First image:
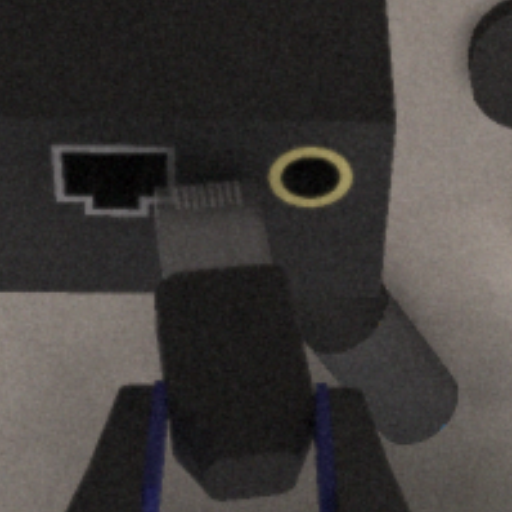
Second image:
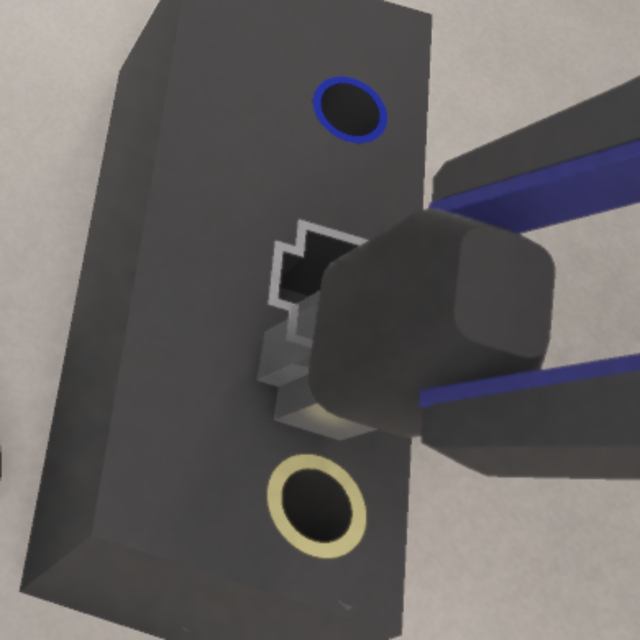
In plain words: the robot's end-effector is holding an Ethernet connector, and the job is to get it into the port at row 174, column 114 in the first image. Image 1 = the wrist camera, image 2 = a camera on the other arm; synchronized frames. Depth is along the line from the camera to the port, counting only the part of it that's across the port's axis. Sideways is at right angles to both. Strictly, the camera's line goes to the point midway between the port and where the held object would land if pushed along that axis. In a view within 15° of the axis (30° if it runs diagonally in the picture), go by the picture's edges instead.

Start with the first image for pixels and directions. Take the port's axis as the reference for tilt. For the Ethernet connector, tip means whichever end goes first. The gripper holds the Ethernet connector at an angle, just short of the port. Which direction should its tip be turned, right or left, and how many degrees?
Right, 9 degrees
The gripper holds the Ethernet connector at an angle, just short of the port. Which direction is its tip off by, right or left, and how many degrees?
Left, 9 degrees
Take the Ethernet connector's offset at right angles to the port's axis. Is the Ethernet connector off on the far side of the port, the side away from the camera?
Yes
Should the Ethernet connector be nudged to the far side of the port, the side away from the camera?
No
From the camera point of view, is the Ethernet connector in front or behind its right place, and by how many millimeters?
Behind, 1.4 mm
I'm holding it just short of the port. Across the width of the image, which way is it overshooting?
To the right.
